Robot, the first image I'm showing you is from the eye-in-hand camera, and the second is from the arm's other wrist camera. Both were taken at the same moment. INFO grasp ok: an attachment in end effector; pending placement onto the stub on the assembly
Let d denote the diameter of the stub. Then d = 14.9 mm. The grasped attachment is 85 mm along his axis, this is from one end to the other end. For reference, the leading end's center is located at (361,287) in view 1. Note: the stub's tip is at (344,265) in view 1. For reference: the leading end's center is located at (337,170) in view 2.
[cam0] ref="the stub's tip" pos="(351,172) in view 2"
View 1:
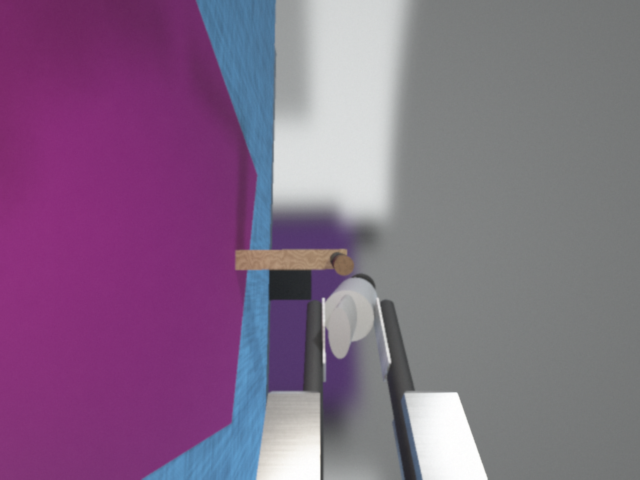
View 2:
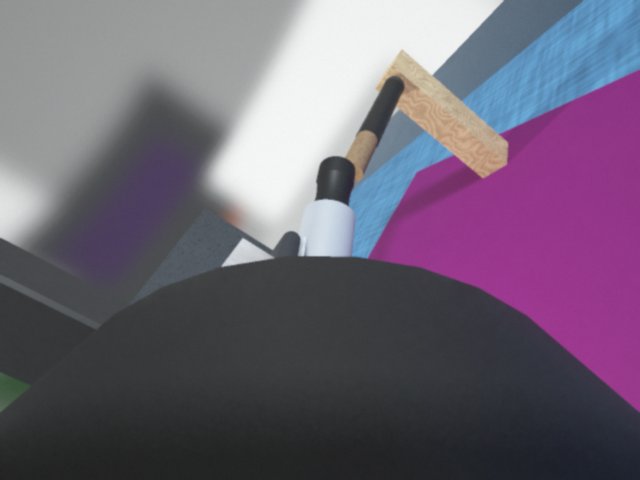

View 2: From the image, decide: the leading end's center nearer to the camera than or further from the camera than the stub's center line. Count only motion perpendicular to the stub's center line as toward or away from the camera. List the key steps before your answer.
Leading end at (337,170), stub at (351,172)
Gap along the axis ≈ 19.4 mm
Pushed straight on, it lands at (349,147)
Its miss has a component of 20.7 px nearer to the camera
Scale that way ≈ 1.36 px/mm
Offset = 20.7 / 1.36 = 15.2 mm
=> nearer

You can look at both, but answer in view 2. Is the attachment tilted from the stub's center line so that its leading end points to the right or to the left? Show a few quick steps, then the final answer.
Leading end at (337,170)
30 mm back along its center line: (329,216)
If it were straight, that would be at (314,211)
The difference has a component of 15.6 px to the right
At about 2.17 px/mm, that's 15.6 / 2.17 = 7.2 mm
Its tail end leans asin(7.2 / 30) = 14° that way, so its leading end points to the left
=> left
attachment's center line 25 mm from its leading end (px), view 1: (357,296)
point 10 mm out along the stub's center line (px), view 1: (345,266)
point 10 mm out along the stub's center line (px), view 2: (345,183)
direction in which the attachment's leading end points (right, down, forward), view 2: [0.15, -0.84, 0.52]
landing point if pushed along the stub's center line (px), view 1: (357,283)
